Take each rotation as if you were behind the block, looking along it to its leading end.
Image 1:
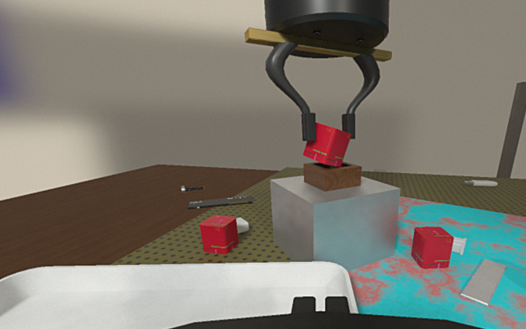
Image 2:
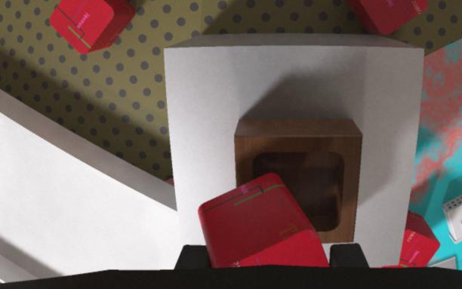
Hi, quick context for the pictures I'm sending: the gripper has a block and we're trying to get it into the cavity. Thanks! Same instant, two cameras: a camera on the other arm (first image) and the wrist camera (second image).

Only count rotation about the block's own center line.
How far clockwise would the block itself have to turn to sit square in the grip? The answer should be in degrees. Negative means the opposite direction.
+19
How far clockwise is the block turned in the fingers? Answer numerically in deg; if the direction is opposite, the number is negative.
-19
